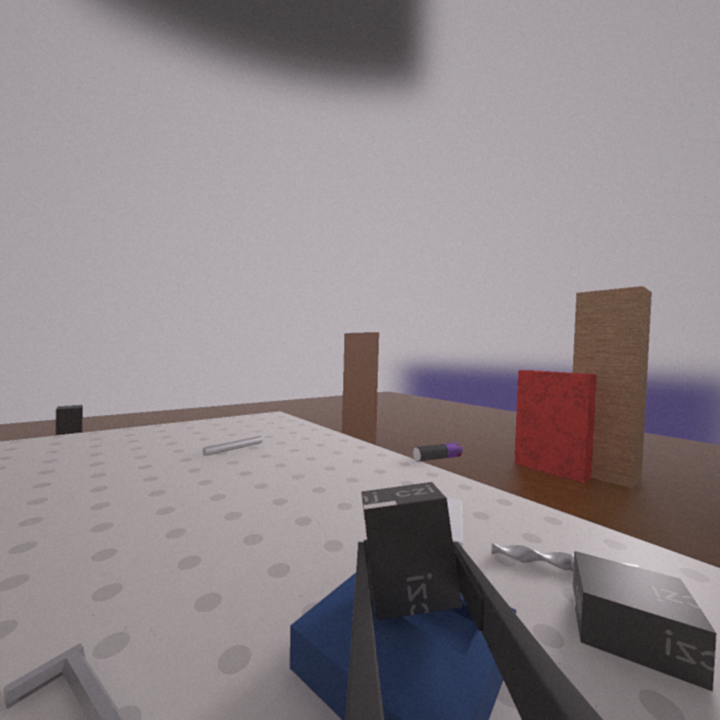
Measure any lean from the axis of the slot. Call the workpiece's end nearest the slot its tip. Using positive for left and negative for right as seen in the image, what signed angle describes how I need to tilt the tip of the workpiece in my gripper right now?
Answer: 9.7°

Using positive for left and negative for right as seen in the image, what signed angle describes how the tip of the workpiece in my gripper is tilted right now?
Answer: -9.7°

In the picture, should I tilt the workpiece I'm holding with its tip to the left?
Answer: Yes

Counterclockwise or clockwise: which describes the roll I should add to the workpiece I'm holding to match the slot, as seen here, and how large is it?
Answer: Clockwise, 41.5°.

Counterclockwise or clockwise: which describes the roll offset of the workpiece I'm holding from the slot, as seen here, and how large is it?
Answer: Counterclockwise, 41.5°.

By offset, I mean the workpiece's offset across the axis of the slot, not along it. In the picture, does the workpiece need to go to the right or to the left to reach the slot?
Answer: It needs to go to the right.

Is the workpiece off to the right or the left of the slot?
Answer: It's off to the left.

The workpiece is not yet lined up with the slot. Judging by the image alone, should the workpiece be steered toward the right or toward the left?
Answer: Toward the right

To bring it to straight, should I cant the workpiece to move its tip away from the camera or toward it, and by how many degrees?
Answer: Tip away from the camera, 4.6°

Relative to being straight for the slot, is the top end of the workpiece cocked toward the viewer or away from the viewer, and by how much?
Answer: Away from the viewer, 4.6°
